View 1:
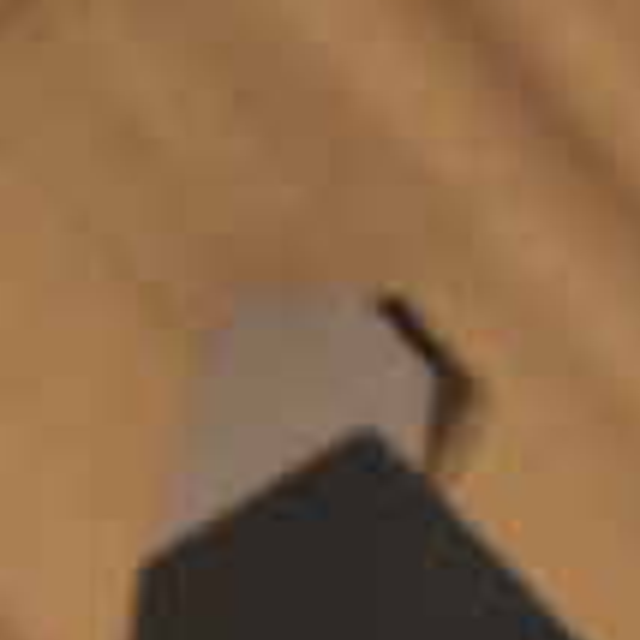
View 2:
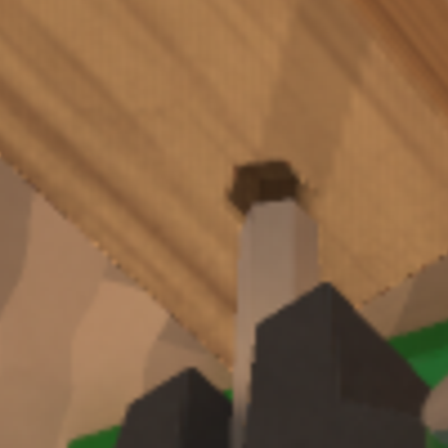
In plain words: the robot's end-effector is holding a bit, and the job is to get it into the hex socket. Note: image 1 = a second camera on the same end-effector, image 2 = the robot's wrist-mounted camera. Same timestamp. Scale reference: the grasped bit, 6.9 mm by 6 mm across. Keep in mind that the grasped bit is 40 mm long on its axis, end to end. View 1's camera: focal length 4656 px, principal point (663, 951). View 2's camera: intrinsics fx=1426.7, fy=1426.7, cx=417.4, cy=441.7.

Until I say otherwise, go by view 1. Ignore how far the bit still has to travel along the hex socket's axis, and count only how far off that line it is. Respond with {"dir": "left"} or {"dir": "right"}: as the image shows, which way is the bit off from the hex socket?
{"dir": "left"}

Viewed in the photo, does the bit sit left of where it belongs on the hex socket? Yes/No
Yes

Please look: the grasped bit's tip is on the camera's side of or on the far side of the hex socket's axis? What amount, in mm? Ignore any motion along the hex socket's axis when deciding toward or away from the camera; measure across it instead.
1.9 mm to the camera's side

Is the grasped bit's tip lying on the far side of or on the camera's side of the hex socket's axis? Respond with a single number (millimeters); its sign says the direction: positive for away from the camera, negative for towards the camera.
-1.9

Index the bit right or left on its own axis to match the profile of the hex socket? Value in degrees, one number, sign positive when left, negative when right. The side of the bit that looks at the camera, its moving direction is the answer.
0.0

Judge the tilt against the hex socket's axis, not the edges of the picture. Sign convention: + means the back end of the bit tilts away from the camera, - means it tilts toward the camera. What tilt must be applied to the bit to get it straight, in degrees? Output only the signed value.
+4.5

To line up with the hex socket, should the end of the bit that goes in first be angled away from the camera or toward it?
toward
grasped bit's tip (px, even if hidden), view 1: (309, 379)
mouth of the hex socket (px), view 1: (349, 409)
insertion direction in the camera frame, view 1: [-0.01, -0.68, 0.74]
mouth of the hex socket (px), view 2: (267, 197)
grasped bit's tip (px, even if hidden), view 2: (279, 226)
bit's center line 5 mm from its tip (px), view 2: (278, 263)
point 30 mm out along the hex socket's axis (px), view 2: (239, 429)
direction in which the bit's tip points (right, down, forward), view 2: [-0.06, -0.73, 0.68]
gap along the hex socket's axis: 1.4 mm
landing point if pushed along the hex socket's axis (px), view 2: (280, 217)
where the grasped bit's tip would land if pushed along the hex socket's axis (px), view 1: (312, 349)
